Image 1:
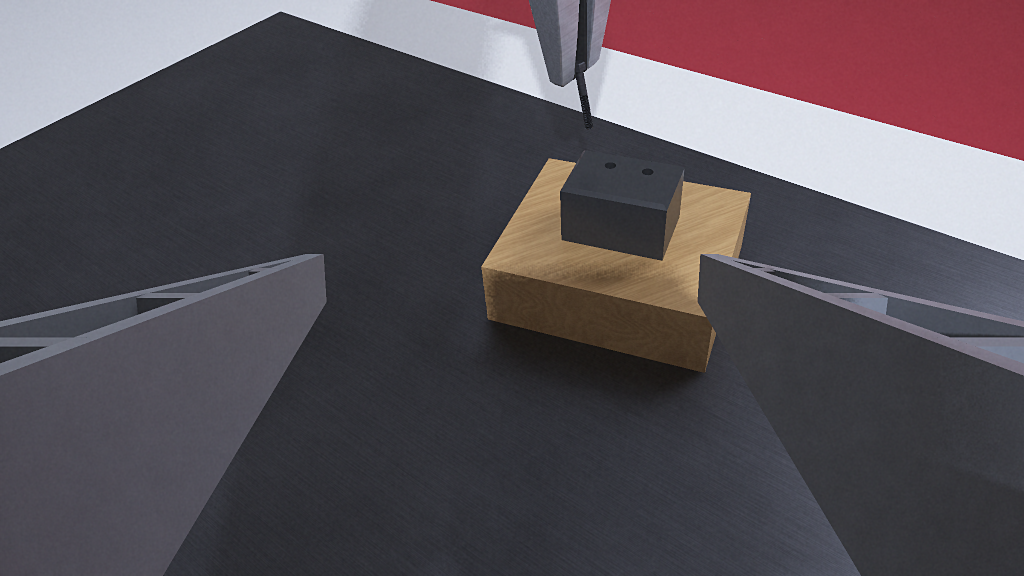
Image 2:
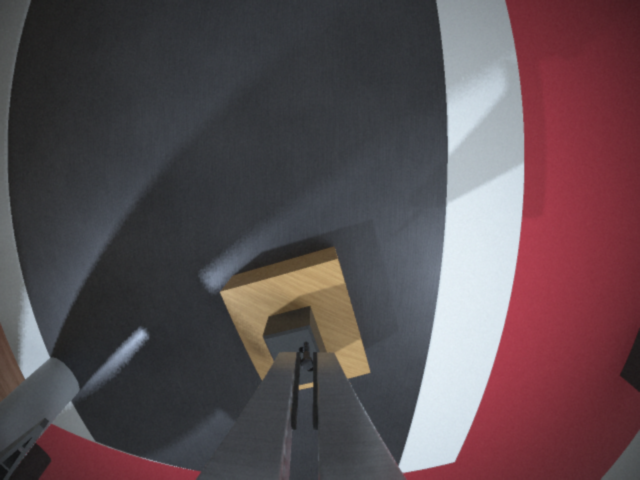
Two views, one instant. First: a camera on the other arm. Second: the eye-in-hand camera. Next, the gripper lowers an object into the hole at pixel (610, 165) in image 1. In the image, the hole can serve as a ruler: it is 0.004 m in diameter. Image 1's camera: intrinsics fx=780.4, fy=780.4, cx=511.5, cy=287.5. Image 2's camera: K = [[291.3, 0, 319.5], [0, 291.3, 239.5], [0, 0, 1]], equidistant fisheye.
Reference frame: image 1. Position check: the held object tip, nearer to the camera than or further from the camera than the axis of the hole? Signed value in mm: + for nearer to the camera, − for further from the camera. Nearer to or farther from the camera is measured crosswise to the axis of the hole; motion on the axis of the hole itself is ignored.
-7.9
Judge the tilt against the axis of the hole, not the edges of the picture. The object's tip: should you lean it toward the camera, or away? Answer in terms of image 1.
away
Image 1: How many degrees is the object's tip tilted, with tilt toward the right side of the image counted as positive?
10°
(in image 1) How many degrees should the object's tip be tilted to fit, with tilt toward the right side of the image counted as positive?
-10°
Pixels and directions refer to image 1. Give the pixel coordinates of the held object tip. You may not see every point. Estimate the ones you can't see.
(589, 127)
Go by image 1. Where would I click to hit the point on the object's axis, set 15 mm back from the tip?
(581, 87)
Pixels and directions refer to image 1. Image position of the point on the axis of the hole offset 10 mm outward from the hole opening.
(611, 141)
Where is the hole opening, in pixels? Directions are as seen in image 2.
(302, 349)
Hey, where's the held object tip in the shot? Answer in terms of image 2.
(306, 344)
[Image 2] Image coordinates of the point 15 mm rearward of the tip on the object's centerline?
(306, 356)
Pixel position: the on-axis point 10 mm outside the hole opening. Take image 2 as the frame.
(301, 361)
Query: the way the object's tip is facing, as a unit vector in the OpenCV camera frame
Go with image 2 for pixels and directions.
[-0.06, 0.01, 1.00]
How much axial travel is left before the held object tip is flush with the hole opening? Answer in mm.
10.7 mm
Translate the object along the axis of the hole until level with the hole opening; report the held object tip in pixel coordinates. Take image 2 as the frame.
(306, 332)
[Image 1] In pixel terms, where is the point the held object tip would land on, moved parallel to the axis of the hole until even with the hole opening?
(589, 153)
